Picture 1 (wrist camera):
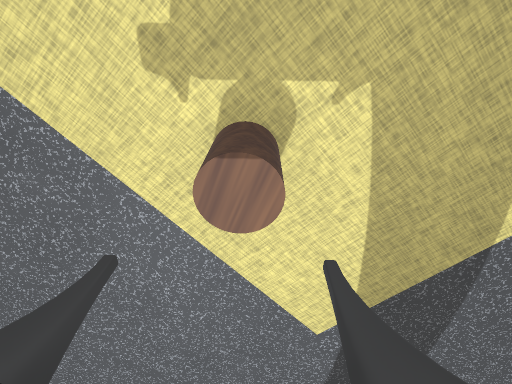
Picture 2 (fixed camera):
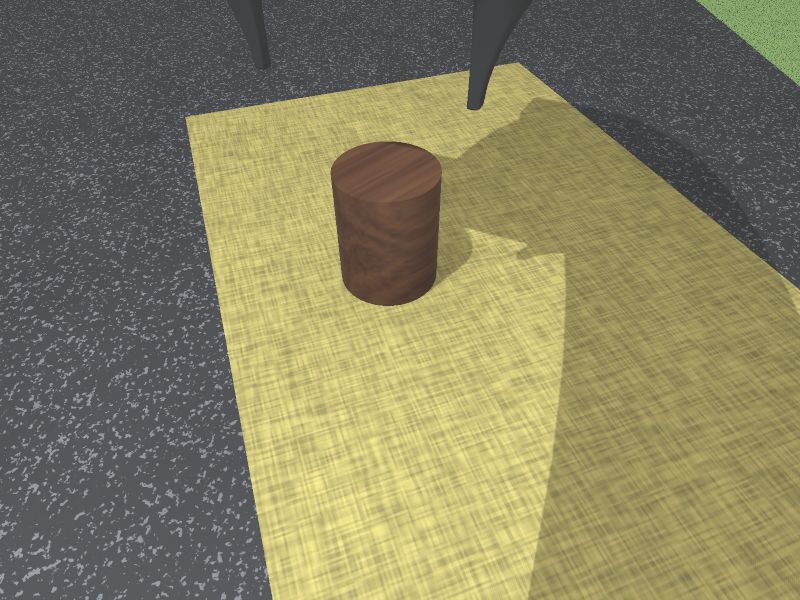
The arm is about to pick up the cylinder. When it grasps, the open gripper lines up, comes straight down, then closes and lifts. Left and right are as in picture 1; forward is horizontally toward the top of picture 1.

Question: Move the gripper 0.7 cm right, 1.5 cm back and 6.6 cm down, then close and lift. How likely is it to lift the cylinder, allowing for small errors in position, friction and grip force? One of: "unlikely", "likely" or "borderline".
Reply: unlikely
